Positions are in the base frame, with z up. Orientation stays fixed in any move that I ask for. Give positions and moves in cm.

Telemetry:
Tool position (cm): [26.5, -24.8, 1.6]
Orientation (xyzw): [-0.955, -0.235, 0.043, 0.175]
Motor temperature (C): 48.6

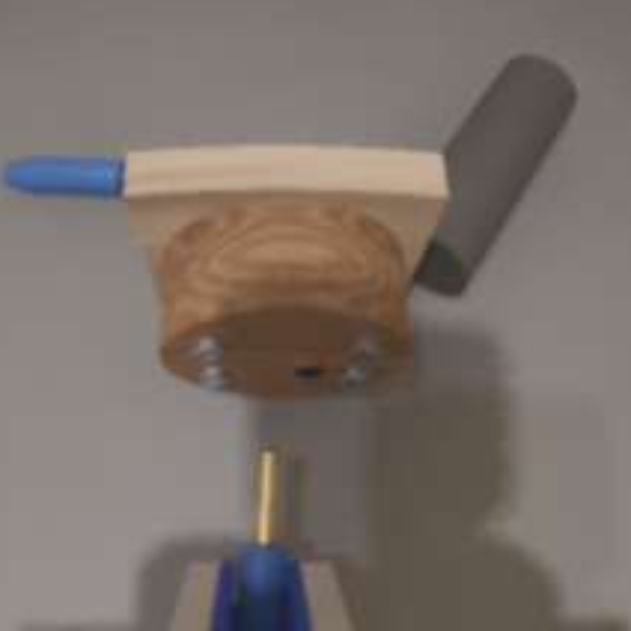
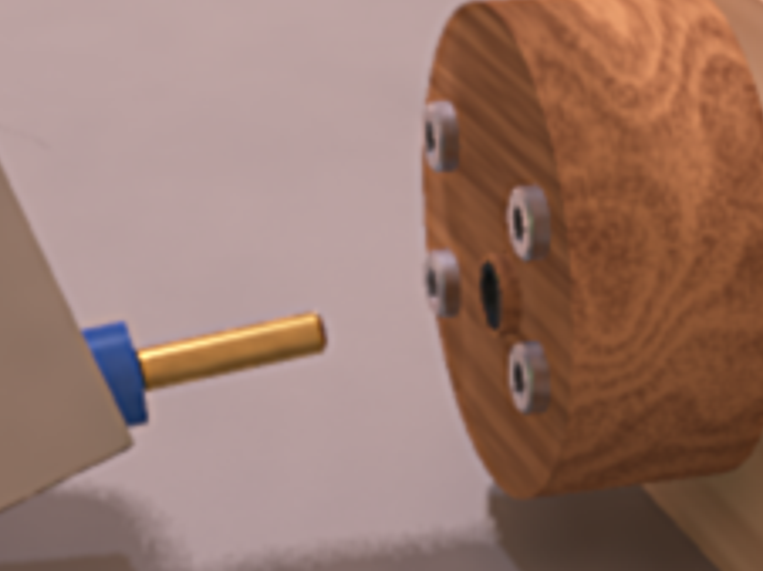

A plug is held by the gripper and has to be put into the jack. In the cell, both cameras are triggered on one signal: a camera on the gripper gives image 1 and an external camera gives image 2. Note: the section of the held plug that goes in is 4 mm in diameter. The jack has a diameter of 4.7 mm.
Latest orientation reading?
[-0.955, -0.235, 0.043, 0.175]
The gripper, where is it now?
[26.5, -24.8, 1.6]
